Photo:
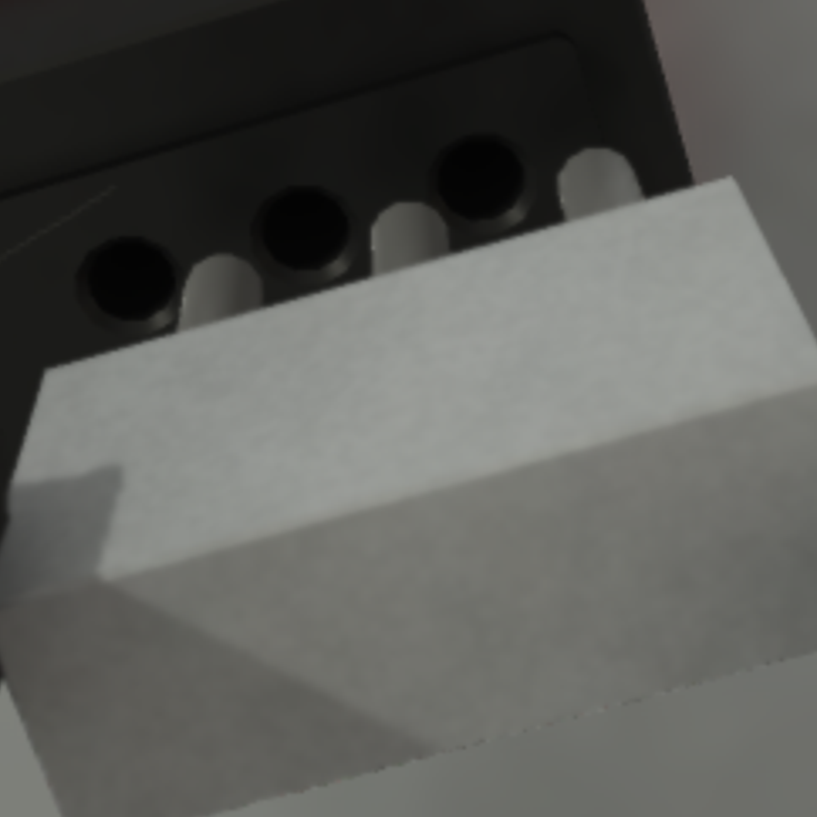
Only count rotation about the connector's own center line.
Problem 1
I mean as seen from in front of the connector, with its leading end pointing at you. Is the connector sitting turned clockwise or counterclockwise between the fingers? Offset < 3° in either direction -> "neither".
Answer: Clockwise
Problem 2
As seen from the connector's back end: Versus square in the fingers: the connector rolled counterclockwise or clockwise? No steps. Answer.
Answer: Counterclockwise
